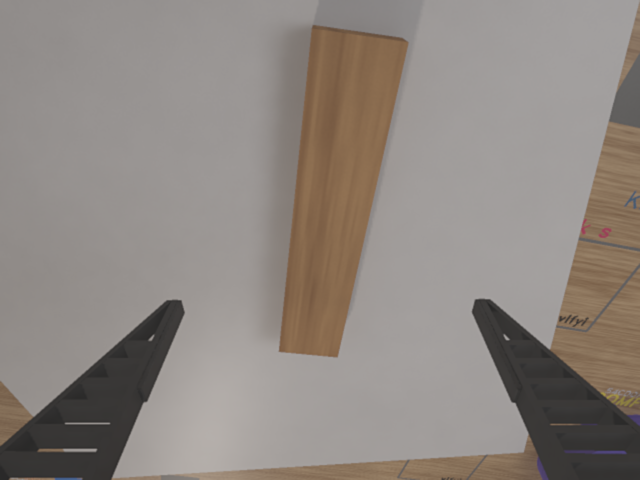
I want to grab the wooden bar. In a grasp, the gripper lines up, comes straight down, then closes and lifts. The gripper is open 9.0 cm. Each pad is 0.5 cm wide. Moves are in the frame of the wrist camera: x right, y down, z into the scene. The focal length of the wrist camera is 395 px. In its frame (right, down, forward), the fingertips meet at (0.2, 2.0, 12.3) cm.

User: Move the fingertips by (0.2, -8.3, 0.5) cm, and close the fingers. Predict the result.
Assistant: It's held firmly, and lifts cleanly.
